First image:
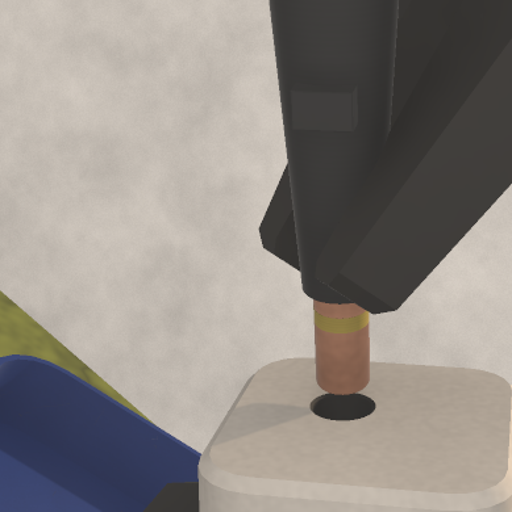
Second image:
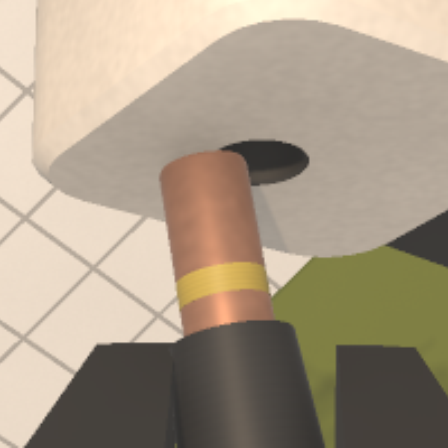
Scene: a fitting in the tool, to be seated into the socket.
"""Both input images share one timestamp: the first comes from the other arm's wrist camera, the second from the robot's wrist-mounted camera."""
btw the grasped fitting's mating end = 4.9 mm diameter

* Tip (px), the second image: x=202, y=167

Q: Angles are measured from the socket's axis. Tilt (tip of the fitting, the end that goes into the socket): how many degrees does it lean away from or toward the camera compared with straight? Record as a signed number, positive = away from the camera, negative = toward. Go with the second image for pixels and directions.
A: -5°

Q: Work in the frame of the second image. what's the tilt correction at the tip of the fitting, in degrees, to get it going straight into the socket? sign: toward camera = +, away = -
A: -5°
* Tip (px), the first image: x=343, y=380
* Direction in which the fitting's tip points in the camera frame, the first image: [0.01, 0.93, 0.37]
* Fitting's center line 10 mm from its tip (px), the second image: x=232, y=345
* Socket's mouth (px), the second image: x=257, y=163
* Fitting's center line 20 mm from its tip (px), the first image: x=338, y=177

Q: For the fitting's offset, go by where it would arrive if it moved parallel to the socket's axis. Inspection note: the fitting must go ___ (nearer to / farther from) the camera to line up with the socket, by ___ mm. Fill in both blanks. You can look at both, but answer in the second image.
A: Farther from, 2 mm
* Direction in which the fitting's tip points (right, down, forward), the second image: [-0.17, -0.85, 0.49]
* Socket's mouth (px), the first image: x=342, y=405

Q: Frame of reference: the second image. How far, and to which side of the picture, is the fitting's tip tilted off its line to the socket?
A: 7° to the left

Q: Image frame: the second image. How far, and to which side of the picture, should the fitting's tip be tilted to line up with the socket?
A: 7° to the right
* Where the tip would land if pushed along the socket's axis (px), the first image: x=343, y=389
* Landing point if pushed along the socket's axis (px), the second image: x=201, y=152
